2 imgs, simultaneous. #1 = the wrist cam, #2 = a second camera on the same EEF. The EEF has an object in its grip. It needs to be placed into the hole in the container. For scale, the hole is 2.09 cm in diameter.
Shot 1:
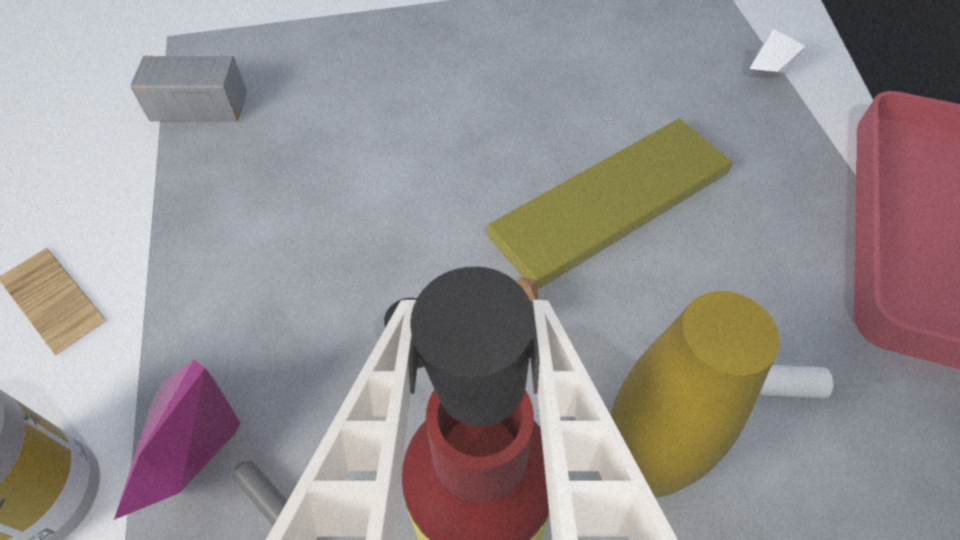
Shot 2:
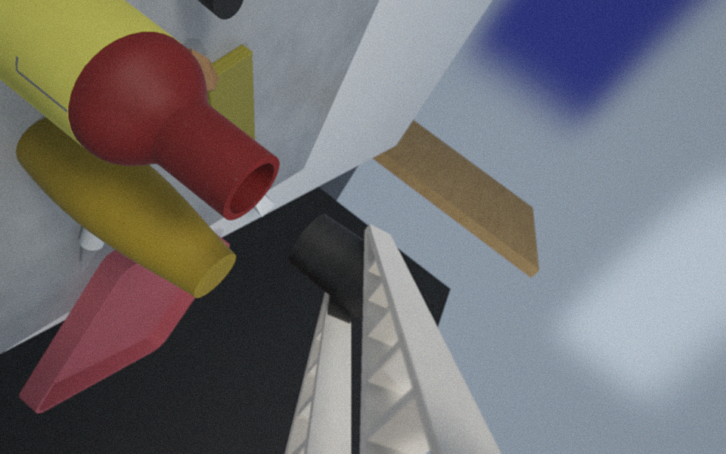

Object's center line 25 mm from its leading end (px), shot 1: (473, 328)

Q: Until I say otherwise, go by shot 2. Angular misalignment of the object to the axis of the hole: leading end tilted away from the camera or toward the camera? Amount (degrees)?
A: Away, 3 degrees

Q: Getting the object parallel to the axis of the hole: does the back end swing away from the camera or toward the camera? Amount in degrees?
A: Away, 3 degrees
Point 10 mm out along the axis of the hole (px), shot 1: (479, 398)
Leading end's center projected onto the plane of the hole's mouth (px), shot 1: (480, 424)
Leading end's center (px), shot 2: (307, 238)

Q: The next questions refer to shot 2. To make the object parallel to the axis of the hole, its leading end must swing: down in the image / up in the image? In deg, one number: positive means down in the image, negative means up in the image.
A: -2
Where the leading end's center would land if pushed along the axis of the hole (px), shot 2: (248, 191)
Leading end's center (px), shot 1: (480, 381)
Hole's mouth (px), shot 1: (479, 414)
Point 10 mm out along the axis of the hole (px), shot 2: (276, 207)
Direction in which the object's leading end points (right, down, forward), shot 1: [0.06, 0.52, 0.85]

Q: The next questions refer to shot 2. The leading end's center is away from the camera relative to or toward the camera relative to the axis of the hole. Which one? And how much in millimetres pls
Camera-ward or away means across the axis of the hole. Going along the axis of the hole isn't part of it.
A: Toward, 2.0 mm

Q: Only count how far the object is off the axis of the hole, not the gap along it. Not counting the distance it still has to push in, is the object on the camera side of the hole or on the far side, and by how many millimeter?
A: On the camera side, 2.0 mm.
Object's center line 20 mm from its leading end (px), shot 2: (357, 275)
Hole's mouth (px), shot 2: (252, 188)
